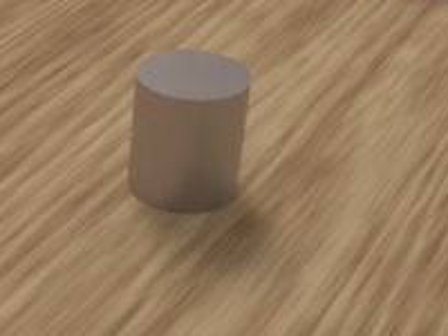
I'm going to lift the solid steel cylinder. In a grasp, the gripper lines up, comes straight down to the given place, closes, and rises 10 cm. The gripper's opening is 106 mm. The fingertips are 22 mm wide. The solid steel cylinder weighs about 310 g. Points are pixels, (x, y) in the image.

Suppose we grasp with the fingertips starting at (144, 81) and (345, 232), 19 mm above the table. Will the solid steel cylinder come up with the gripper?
Yes.
